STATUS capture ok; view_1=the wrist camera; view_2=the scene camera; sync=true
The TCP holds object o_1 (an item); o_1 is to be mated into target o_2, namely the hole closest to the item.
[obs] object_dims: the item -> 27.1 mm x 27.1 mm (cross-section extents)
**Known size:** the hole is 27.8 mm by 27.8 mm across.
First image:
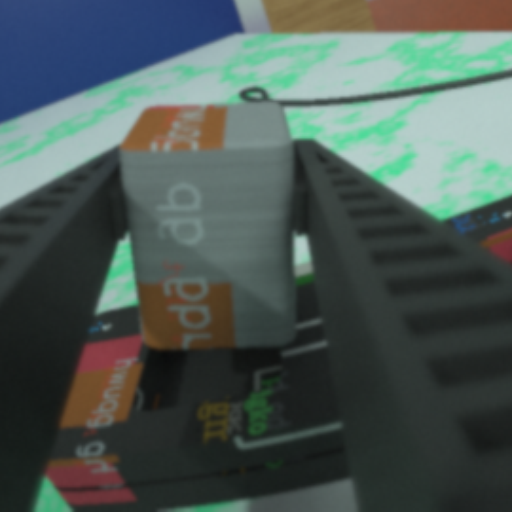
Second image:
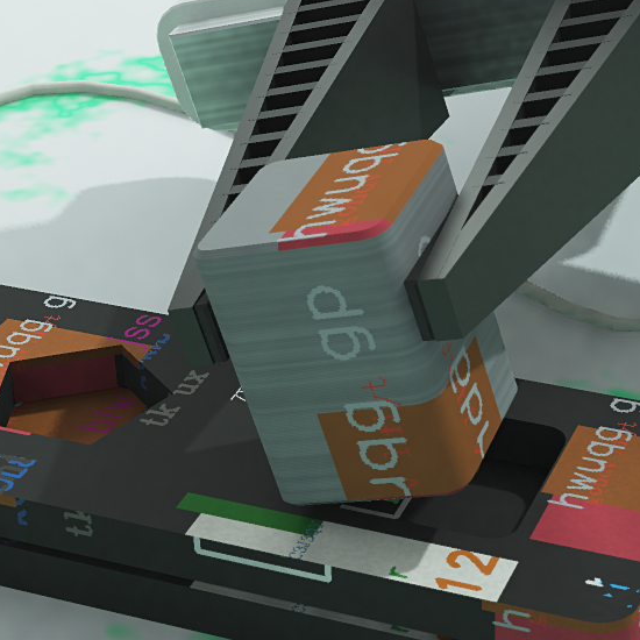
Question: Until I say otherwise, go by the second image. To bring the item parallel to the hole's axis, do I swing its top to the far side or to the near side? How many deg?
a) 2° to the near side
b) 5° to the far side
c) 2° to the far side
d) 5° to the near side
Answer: d
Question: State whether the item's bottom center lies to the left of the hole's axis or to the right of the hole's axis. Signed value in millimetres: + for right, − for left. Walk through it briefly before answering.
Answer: Bottom at (403, 446), hole at (444, 465)
Gap along the axis ≈ 5.8 mm
Pushed straight in, it lands at (404, 482)
Its miss has a component of 41.0 px left
Scale that way ≈ 7.39 px/mm
Offset = 41.0 / 7.39 = 5.5 mm
Answer: -5.5
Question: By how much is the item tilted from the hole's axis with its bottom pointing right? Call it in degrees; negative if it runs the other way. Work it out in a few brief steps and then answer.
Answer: Bottom at (403, 446)
30 mm back along its center line: (336, 249)
If it were straight, that would be at (398, 249)
The difference has a component of 62.0 px left
At about 7.88 px/mm, that's 62.0 / 7.88 = 7.9 mm
Its top leans asin(7.9 / 30) = 15° that way, so its bottom points right
Answer: 15
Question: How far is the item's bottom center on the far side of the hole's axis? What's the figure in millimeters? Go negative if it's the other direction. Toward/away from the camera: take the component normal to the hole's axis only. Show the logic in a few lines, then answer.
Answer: The second image: bottom at (403, 446), hole at (444, 465)
The first image: bottom at (221, 310), hole at (210, 354)
Let g be the gap along the axis, d the offset away from the second image's camera, and s the offset to the right in the second image
s ≈ -5.6 mm
In the second image it looks 2.5 mm out along the axis: 0.82 g + 0.57 d + 0.01 s = 2.5
In the first image it looks 7.1 mm out along the axis: 0.83 g - 0.56 d - 0.02 s = 7.1
Solving: g = 5.8 mm, d = -3.9 mm
Answer: -3.9
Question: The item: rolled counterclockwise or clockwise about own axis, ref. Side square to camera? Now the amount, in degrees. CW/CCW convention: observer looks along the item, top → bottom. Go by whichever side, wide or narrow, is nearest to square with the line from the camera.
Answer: Clockwise, 28°
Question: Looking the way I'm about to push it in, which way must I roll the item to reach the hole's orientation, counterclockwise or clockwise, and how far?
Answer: Clockwise, 3°.
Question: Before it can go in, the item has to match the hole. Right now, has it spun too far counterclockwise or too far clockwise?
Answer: counterclockwise
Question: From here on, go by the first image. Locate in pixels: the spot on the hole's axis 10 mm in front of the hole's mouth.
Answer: (191, 313)
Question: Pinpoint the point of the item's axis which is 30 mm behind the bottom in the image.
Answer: (211, 164)
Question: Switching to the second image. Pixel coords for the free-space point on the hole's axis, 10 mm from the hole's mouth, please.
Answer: (443, 403)
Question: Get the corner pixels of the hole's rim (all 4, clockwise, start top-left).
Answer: (386, 395), (572, 430), (509, 543), (310, 502)
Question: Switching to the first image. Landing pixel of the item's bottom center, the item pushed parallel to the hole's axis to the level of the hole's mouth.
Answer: (230, 333)
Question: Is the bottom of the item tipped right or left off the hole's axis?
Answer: Left
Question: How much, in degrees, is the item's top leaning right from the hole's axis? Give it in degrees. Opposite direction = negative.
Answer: 15
